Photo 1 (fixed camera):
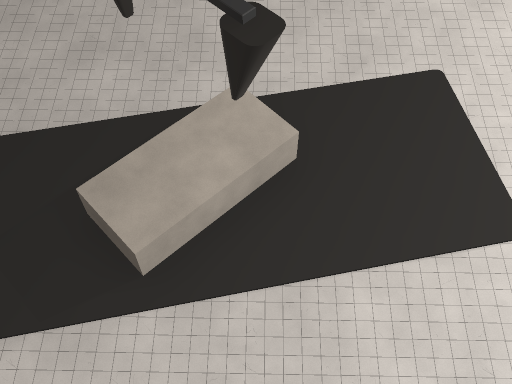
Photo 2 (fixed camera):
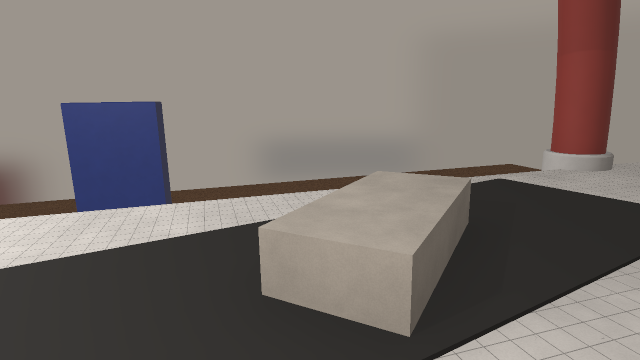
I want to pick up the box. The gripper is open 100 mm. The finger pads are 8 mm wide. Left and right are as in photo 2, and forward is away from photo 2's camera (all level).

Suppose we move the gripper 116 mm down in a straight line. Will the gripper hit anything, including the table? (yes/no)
no
